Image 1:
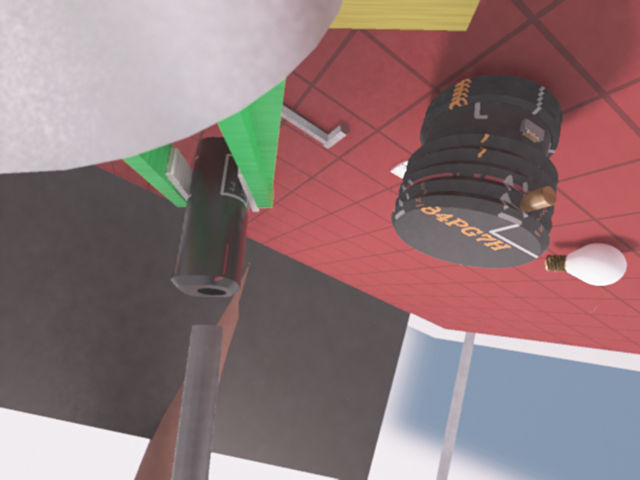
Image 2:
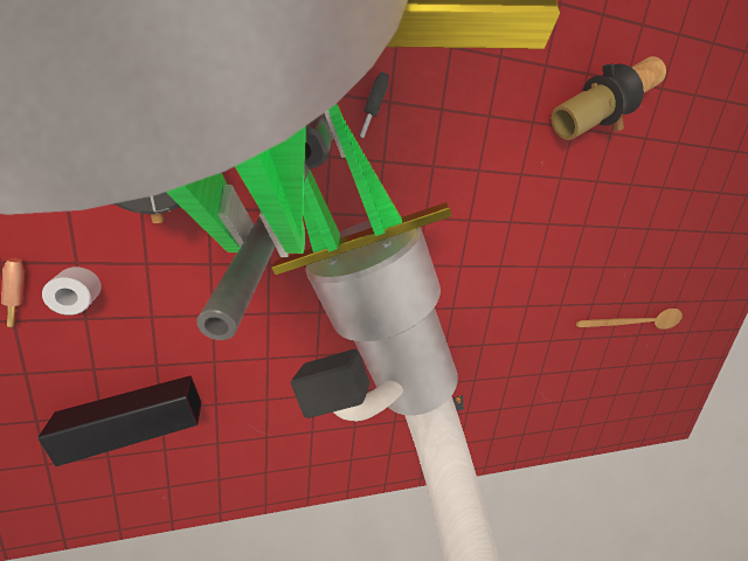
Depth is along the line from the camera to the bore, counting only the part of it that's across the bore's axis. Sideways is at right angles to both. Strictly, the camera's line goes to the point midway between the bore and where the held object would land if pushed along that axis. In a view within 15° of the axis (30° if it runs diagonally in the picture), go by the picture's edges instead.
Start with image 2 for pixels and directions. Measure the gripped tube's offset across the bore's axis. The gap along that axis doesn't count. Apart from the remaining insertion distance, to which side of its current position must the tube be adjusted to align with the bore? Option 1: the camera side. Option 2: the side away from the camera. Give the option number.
1
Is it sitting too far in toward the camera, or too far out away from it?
Too far out away from it
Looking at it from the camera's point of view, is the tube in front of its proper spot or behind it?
behind
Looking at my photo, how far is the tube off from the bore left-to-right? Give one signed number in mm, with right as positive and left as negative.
+2.5 mm
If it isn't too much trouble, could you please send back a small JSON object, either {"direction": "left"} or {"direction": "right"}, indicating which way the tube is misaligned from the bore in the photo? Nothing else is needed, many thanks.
{"direction": "right"}
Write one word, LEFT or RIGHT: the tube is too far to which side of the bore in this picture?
RIGHT
